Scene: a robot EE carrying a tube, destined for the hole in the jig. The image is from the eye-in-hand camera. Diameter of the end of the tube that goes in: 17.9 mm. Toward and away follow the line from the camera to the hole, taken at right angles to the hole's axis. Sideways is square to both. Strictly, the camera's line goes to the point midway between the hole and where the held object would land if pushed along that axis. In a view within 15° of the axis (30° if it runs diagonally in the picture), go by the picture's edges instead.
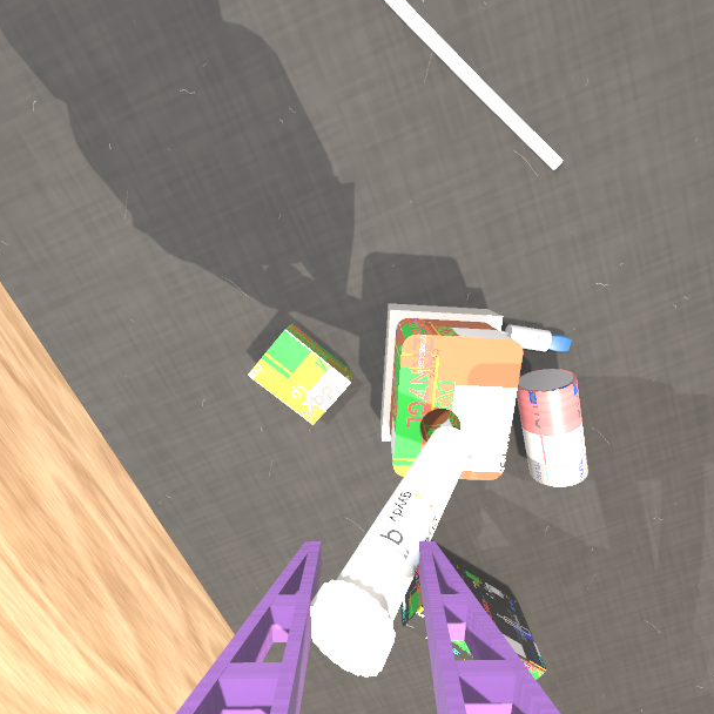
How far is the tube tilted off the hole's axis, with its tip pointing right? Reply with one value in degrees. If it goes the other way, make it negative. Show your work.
Tip at [451, 443]
50 mm back along its center line: [406, 524]
If it were straight, that would be at [483, 520]
The difference has a component of 74.1 px left
At about 3.13 px/mm, that's 74.1 / 3.13 = 23.7 mm
Its tail end leans asin(23.7 / 50) = 28° that way, so its tip points right
Final answer: 28
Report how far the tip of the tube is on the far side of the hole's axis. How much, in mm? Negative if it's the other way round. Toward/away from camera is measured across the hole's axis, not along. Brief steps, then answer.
Tip at [451, 443], hole at [440, 427]
Gap along the axis ≈ 5.7 mm
Pushed straight in, it lands at [448, 437]
Its miss has a component of 12.0 px away from the camera
Scale that way ≈ 2.03 px/mm
Offset = 12.0 / 2.03 = 5.9 mm
Final answer: 5.9
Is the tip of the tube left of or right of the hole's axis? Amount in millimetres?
Right, 2.0 mm
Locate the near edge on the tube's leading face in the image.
[445, 426]
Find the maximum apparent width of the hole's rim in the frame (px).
41 px
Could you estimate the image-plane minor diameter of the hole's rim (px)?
37 px
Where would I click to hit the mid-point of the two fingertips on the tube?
[370, 553]
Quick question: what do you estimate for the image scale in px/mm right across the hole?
2.3
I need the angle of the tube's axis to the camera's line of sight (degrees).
37°
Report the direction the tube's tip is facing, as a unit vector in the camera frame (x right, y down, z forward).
[0.44, -0.35, 0.83]
